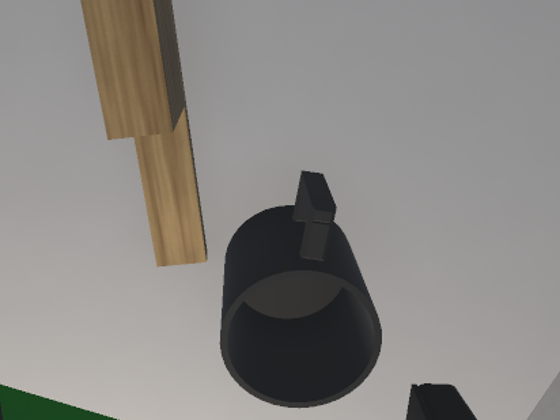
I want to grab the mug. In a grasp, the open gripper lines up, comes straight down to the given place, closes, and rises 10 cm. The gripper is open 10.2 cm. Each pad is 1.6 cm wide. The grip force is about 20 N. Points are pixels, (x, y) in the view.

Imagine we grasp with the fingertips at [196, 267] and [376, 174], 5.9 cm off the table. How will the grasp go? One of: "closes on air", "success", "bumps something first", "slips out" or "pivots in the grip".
success
